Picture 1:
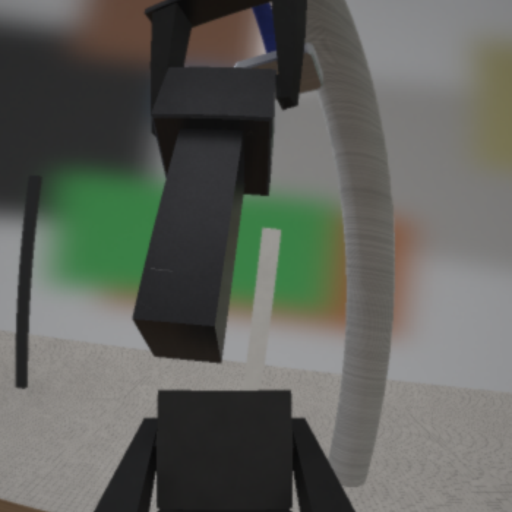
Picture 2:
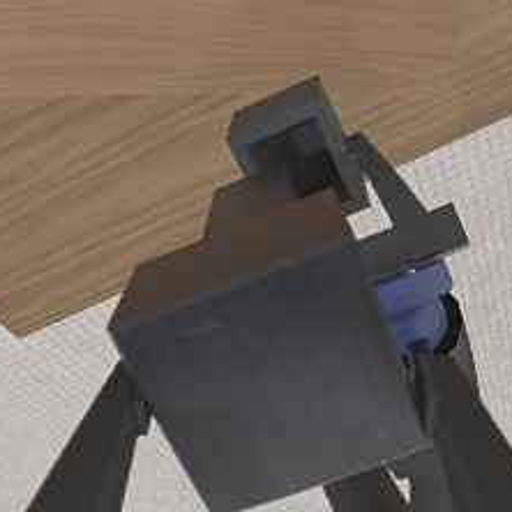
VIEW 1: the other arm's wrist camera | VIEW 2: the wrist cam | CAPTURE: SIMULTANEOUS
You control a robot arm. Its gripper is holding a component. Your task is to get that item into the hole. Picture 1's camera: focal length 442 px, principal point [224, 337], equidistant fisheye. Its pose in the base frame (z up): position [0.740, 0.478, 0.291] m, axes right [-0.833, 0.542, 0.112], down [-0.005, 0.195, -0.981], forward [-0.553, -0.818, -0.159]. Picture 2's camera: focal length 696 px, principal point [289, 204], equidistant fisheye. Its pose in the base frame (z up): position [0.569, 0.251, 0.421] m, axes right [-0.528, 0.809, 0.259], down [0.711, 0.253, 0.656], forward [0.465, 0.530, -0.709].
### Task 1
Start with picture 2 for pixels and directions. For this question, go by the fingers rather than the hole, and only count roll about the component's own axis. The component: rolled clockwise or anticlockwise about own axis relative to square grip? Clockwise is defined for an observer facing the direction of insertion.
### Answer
anticlockwise
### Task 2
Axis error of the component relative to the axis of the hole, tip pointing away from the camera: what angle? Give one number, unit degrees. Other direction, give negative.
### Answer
9.9
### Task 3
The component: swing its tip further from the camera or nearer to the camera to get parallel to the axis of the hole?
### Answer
nearer
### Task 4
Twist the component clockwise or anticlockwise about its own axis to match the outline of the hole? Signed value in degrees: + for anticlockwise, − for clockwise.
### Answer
3.4
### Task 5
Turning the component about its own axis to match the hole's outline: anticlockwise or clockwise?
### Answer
anticlockwise
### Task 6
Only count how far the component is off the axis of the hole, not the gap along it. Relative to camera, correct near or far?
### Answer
Near
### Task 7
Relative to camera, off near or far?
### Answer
Far
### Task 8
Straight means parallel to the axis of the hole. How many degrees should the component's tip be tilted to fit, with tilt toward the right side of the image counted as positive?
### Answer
2.7°
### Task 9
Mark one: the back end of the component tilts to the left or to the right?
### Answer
right
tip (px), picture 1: [180, 343]
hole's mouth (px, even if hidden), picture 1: [224, 399]
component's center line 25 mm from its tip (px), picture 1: [193, 271]
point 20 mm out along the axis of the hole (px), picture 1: [224, 334]
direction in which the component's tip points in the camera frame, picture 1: [-0.12, 0.92, -0.37]
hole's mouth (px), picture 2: [299, 174]
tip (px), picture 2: [267, 219]
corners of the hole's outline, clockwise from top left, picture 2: [246, 147], [312, 117], [351, 200], [287, 226]
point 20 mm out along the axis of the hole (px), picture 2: [300, 198]
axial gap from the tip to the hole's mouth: 16.3 mm
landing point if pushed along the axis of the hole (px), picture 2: [269, 199]
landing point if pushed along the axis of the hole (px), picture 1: [179, 397]
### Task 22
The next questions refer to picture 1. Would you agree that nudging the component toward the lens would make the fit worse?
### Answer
Yes
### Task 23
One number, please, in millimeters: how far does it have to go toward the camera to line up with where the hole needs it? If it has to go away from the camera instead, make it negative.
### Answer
-3.3 mm
